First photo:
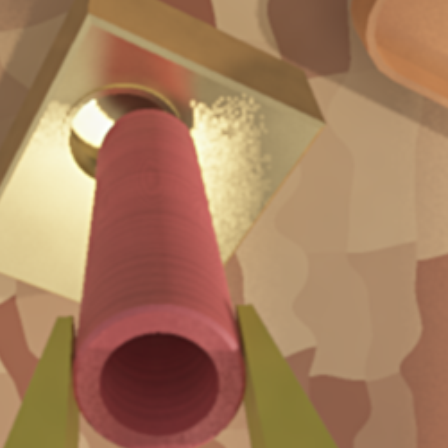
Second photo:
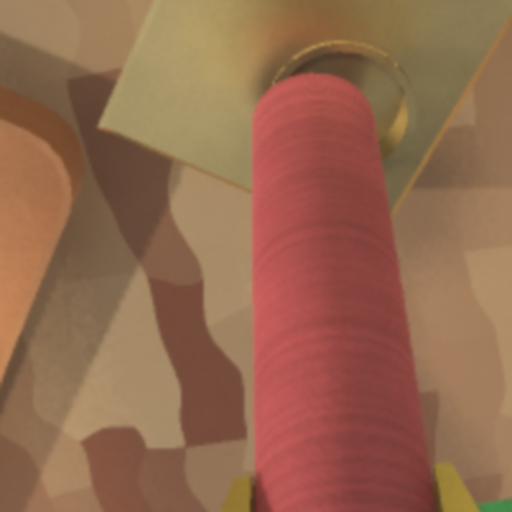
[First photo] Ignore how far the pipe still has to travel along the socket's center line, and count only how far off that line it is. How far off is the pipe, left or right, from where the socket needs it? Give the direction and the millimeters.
7.3 mm right

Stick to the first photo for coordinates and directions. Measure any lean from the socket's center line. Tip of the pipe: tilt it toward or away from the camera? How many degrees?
Toward, 13°

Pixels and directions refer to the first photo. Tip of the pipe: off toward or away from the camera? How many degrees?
Away, 13°

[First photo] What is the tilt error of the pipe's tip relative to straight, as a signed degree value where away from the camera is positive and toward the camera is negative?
+13°
